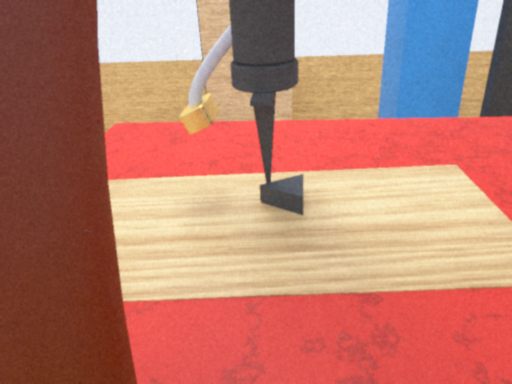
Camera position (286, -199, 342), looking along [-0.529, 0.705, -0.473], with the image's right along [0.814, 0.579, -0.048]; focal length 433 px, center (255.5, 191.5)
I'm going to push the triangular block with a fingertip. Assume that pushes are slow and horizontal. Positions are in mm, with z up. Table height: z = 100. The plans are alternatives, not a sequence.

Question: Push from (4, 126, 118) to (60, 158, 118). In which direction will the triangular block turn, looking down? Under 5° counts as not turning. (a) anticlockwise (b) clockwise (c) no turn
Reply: c

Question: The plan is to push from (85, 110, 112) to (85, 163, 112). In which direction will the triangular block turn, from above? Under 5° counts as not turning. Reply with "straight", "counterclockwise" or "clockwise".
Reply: counterclockwise

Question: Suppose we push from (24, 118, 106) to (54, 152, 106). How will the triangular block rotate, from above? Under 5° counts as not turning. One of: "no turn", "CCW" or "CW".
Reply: CW

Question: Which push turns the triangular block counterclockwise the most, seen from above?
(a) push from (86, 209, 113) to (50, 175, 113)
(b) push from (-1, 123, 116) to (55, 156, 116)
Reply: (a)

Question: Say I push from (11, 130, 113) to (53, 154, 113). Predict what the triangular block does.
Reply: It slides along with almost no turn.
